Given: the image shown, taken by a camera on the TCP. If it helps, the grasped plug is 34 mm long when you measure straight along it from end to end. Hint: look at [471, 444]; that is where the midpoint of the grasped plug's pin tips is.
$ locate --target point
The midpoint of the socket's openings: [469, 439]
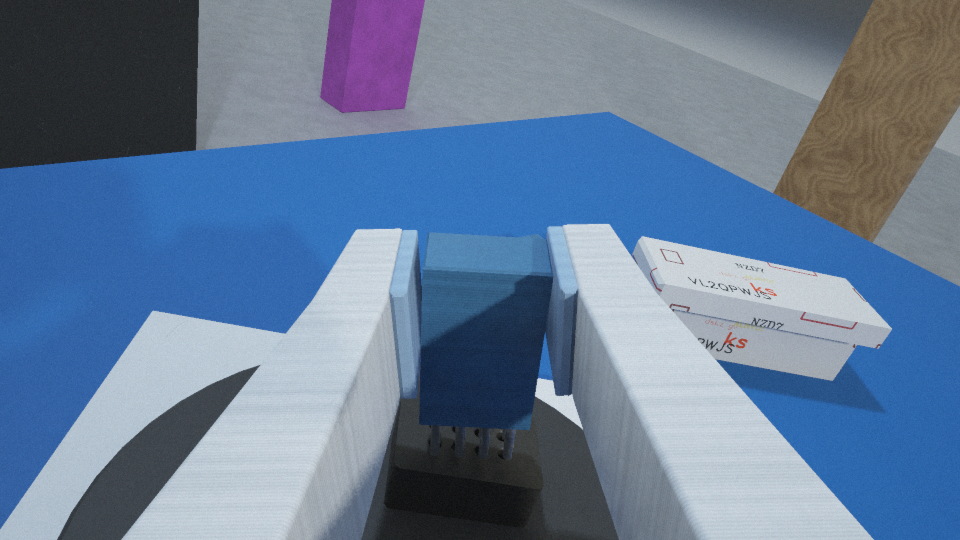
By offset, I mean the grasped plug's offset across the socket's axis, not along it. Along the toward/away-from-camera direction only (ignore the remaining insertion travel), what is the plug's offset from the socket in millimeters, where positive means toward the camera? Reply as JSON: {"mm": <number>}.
{"mm": 2.2}

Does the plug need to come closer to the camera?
No.

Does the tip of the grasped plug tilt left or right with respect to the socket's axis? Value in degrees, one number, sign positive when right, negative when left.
9

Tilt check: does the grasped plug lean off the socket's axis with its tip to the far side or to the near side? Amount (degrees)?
Far side, 5°

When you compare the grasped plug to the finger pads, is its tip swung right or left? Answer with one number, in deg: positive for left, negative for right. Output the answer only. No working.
5

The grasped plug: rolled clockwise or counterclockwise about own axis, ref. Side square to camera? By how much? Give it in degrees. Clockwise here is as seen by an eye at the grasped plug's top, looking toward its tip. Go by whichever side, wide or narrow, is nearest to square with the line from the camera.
Counterclockwise, 3°
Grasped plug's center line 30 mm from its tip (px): [485, 277]
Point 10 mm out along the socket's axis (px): [485, 390]
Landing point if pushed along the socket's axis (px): [469, 450]
